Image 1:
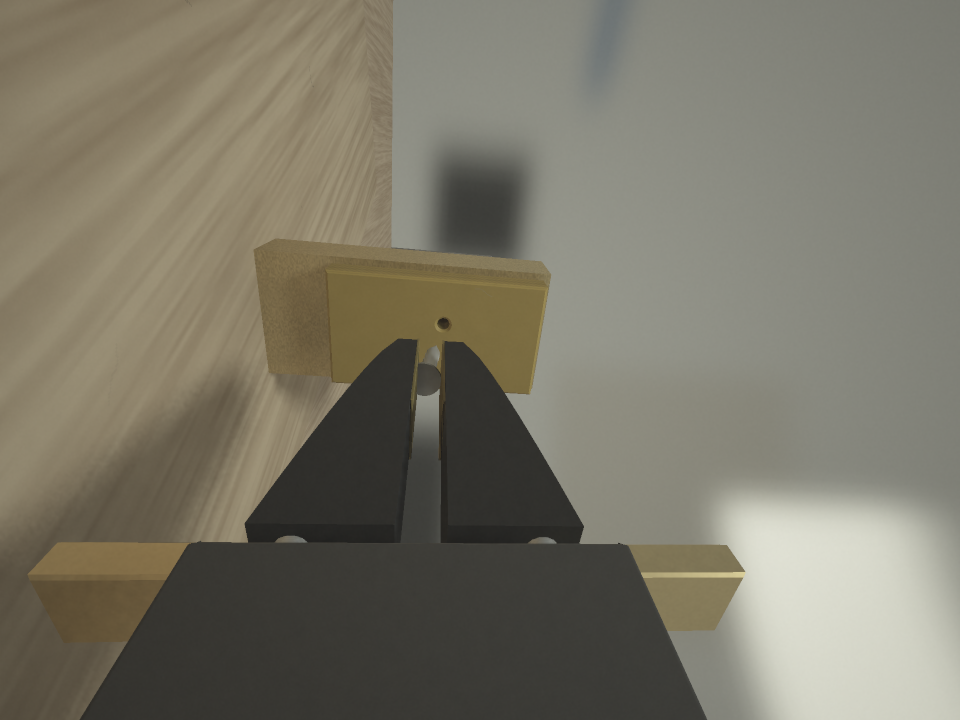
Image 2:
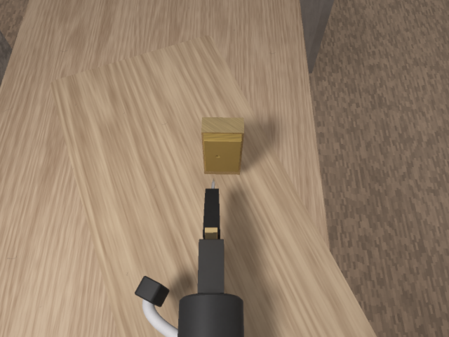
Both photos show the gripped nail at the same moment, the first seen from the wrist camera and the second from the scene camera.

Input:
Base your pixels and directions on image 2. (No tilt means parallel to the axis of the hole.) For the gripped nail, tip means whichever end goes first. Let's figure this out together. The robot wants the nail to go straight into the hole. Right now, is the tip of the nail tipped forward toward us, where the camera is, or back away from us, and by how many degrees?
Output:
Forward toward us, 5 degrees.
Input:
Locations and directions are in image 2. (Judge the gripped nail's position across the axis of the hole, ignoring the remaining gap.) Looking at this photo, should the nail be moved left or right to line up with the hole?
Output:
It should be moved right.
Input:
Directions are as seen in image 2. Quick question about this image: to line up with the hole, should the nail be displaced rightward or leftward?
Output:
It should be displaced rightward.
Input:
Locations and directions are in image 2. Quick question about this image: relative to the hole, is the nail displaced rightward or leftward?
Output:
It's displaced leftward.
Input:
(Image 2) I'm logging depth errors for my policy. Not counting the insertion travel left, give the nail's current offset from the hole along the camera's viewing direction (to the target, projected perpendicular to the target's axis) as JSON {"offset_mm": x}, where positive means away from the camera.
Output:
{"offset_mm": 1.9}
